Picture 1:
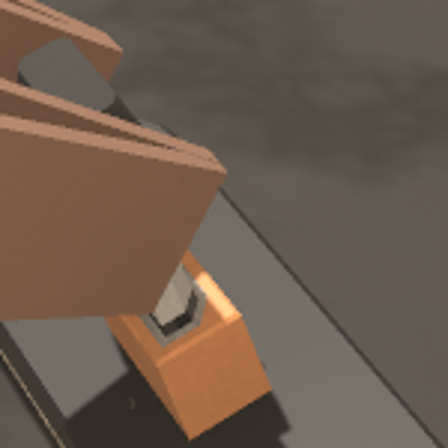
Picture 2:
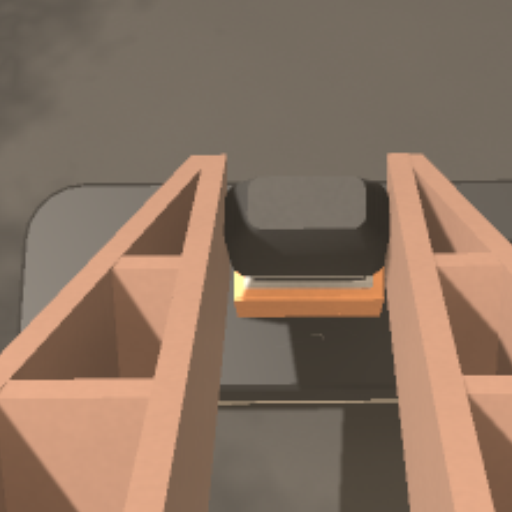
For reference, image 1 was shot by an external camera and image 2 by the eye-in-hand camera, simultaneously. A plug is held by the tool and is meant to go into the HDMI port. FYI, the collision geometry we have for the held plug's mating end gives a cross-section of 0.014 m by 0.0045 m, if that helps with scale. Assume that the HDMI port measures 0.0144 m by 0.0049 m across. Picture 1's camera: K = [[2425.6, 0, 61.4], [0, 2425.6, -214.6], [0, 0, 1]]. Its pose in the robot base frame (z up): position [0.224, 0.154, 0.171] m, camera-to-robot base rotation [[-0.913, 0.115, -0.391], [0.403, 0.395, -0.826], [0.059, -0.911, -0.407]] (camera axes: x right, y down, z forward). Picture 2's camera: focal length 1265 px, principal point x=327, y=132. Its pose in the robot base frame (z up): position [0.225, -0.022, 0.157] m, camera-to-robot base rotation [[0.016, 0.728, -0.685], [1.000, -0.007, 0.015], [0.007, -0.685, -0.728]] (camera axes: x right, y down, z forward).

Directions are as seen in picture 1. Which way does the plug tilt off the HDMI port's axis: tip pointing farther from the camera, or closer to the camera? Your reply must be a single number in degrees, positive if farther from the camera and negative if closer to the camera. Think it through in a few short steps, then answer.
Tip at x=150, y=275
20 mm back along its center line: x=88, y=131
If it were straight, that would be at x=88, y=131
The difference has a component of 0.3 px farther from the camera
At about 6.81 px/mm, that's 0.3 / 6.81 = 0.0 mm
Its tail end leans asin(0.0 / 20) = 0° that way
Answer: 0
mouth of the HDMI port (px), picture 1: x=155, y=282
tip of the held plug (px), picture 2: x=307, y=261
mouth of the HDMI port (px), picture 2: x=308, y=262
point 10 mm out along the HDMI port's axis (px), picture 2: x=308, y=242
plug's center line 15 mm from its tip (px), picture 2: x=307, y=230
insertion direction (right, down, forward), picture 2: [-0.01, 0.33, 0.94]
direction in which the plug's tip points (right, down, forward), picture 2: [-0.01, 0.33, 0.94]
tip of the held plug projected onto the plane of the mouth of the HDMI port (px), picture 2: x=307, y=263
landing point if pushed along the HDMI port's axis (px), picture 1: x=154, y=282
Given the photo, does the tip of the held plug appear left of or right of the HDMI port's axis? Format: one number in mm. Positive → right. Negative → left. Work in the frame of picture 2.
-0.1
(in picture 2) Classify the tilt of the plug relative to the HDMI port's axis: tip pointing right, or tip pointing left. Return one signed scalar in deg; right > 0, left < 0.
0
